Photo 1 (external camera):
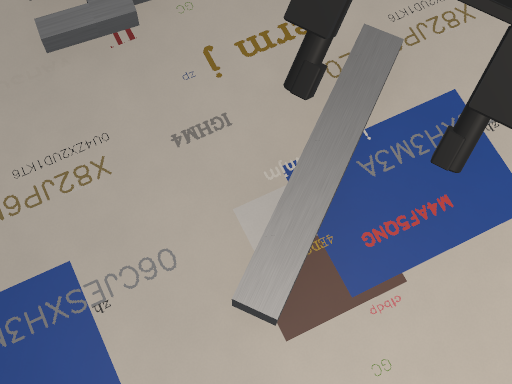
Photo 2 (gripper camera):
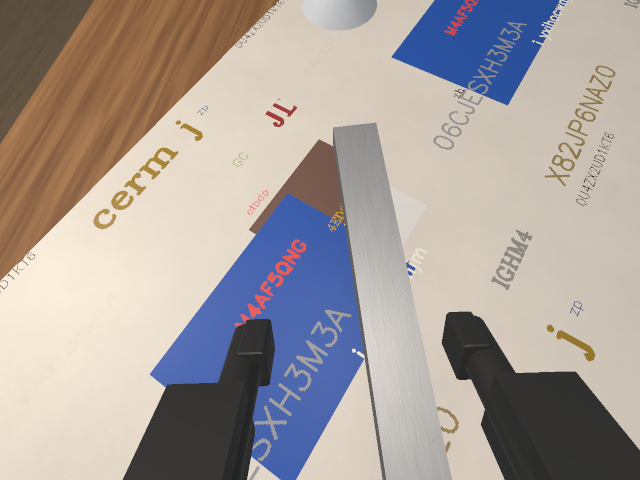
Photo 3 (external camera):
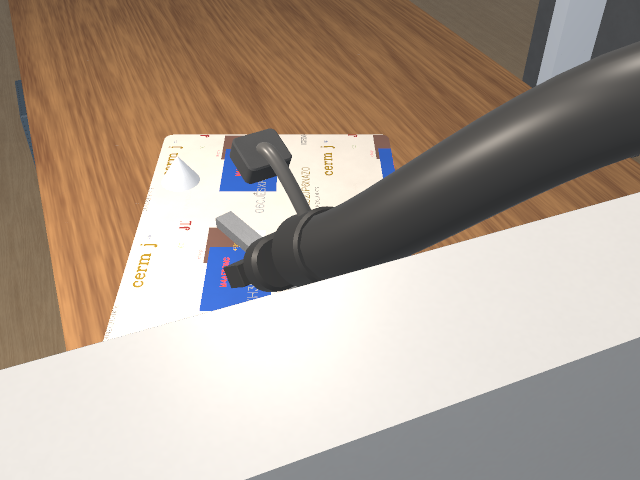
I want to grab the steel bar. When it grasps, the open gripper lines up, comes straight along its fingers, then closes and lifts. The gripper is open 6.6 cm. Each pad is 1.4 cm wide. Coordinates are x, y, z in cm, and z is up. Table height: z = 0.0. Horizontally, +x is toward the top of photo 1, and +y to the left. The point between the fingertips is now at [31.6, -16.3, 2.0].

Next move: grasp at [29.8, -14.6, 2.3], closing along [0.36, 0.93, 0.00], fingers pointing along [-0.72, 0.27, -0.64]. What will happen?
The fingers miss it, and close on air.
